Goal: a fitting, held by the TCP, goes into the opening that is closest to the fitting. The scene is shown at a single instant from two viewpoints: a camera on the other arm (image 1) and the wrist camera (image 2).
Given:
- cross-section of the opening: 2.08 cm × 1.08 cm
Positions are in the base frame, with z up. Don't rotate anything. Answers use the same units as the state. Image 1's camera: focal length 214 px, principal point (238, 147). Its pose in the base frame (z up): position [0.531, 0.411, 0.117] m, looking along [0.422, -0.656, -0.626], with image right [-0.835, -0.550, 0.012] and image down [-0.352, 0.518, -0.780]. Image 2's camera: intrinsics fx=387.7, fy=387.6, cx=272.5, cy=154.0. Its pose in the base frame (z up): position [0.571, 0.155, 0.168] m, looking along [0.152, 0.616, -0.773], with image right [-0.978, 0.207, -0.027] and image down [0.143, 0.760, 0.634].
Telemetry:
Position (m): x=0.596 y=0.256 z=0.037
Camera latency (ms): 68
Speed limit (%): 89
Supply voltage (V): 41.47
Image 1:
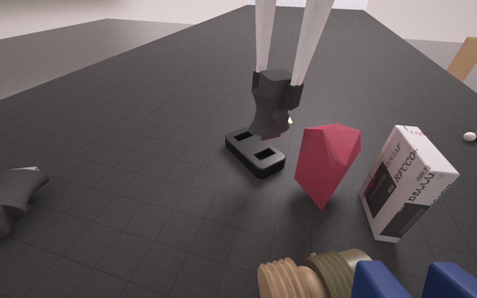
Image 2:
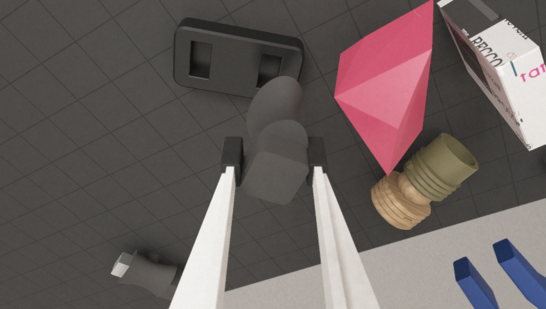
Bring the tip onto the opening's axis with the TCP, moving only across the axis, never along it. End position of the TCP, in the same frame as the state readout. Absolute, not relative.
x=0.599 y=0.253 z=0.037
